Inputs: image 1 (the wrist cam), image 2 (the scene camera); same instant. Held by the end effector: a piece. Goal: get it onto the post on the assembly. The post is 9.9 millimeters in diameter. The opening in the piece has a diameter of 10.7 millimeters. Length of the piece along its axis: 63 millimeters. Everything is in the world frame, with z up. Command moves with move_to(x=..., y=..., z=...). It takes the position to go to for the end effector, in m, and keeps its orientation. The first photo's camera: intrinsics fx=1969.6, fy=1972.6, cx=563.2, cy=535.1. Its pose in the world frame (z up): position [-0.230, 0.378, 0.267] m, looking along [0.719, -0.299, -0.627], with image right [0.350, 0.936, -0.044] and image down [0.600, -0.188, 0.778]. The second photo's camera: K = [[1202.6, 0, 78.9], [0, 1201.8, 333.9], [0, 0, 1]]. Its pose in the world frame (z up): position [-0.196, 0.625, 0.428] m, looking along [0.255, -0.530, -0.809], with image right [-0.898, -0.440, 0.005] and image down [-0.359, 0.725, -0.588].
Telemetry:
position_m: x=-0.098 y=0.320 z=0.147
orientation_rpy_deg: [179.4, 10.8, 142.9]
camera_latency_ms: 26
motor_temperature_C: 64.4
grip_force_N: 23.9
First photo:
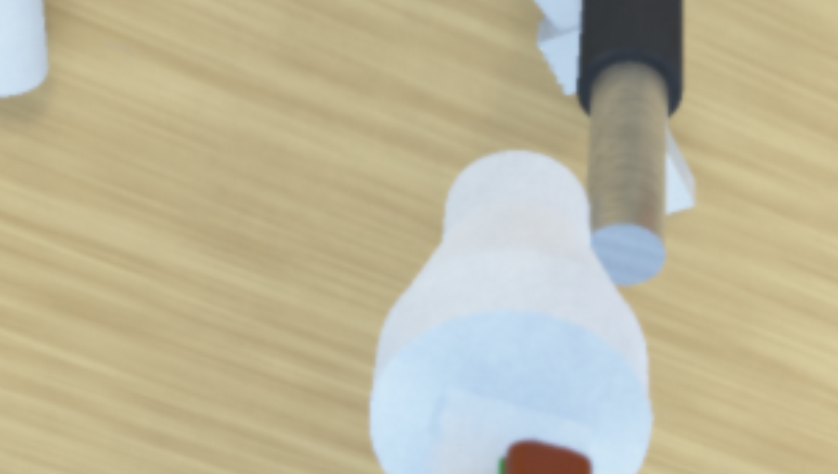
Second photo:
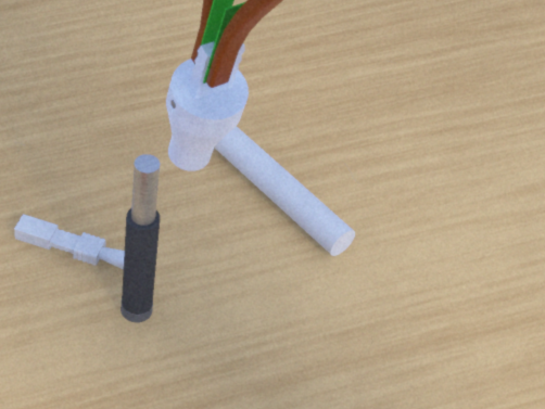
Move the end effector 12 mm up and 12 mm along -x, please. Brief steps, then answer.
Now at x=-0.098 y=0.320 z=0.147
Move by x=-0.012 y=0.000 z=0.012
x: -0.098 - 0.012 = -0.110
y: 0.320 + 0.000 = 0.320
z: 0.147 + 0.012 = 0.159
Final answer: move_to(x=-0.110, y=0.320, z=0.159)
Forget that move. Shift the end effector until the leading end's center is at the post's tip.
move_to(x=-0.084, y=0.328, z=0.143)
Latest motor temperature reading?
64.4 C
